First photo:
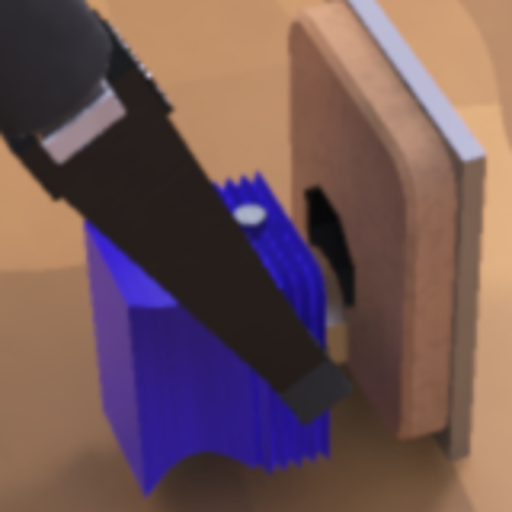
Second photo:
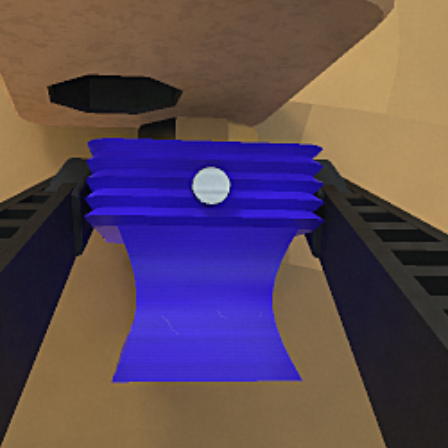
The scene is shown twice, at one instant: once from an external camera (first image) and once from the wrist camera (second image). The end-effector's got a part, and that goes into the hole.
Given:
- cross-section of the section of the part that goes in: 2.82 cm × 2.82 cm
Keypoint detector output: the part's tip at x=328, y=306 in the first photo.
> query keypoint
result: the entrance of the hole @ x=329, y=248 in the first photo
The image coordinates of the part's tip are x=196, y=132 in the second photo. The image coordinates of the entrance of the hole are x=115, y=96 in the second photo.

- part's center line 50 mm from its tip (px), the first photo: x=127, y=357
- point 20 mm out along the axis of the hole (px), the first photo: x=253, y=270
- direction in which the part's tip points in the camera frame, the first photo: [0.93, -0.25, 0.27]
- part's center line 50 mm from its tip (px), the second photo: x=194, y=344
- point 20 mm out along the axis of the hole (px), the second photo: x=115, y=178
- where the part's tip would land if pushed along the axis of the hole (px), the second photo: x=195, y=98
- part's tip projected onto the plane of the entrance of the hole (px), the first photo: x=361, y=296
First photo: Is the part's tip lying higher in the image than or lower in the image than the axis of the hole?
lower
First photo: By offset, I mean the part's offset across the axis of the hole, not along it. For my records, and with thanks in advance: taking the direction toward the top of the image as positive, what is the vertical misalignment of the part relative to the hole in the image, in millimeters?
-13.4 mm
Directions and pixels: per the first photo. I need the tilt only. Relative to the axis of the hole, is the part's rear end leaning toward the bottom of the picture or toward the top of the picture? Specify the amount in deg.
up, 2°
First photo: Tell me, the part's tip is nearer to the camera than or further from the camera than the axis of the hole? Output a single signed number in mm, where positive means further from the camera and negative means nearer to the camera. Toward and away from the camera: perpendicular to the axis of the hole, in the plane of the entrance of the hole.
-14.3
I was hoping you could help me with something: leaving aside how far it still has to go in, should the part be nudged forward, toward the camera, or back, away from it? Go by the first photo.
back
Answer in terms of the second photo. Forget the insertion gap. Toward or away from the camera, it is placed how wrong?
Too far away from the camera
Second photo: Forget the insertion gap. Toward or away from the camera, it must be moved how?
Toward the camera
